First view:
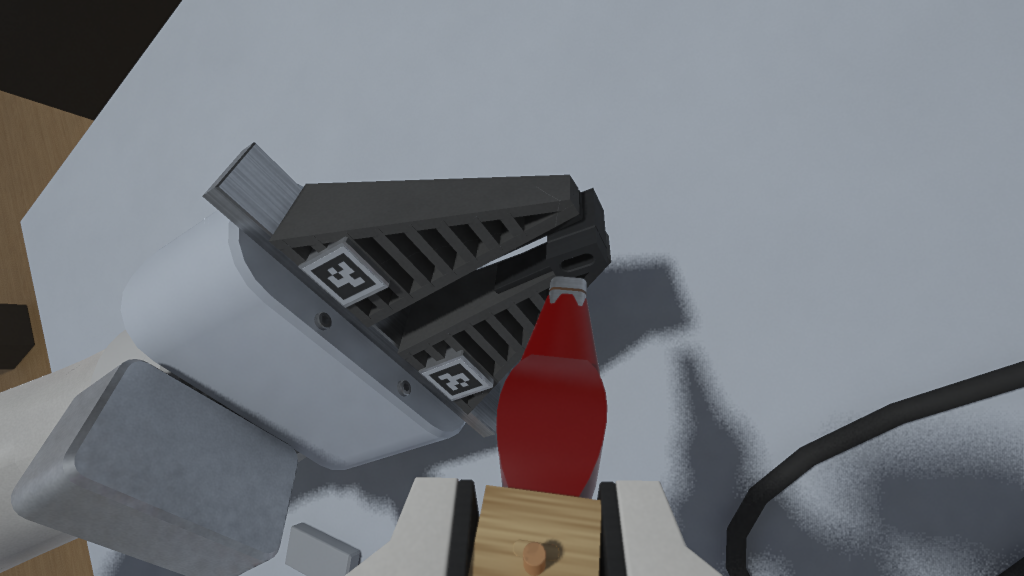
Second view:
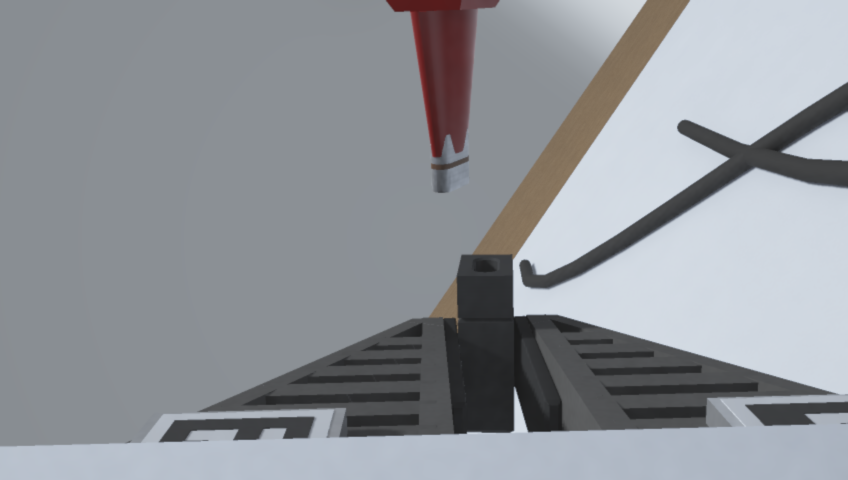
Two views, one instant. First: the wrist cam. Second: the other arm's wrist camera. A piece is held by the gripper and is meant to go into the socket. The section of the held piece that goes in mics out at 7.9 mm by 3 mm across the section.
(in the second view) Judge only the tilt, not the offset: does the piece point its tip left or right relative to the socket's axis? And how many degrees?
Right, 0.2°

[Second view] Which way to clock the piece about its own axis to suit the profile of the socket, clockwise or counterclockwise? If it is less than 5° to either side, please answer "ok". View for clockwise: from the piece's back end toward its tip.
Counterclockwise

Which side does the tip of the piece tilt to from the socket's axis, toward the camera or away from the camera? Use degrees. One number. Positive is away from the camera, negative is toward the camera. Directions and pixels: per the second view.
5.0

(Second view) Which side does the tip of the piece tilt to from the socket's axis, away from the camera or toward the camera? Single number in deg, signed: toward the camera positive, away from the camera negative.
-5.0

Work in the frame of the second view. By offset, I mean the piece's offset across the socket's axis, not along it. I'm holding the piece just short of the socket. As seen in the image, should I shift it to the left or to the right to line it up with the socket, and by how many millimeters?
To the right, 4.9 mm

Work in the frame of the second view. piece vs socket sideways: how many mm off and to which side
4.9 mm, left

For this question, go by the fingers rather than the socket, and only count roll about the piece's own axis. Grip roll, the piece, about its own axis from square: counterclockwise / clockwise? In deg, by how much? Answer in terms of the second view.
Counterclockwise, 0.2°

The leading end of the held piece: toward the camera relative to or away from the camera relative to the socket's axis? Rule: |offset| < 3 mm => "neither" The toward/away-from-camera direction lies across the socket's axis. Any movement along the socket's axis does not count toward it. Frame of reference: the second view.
neither
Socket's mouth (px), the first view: (577, 262)
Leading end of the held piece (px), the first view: (569, 281)
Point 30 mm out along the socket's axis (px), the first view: (578, 360)
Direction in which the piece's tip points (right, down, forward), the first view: [0.15, -0.71, 0.69]
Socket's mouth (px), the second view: (485, 264)
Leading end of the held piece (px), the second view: (451, 186)
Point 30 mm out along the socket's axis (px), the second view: (482, 55)
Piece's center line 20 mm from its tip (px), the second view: (446, 44)
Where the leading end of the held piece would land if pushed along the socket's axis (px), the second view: (452, 264)
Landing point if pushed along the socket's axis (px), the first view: (569, 248)

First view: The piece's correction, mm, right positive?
1.9 mm

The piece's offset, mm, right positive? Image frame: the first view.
-1.9 mm
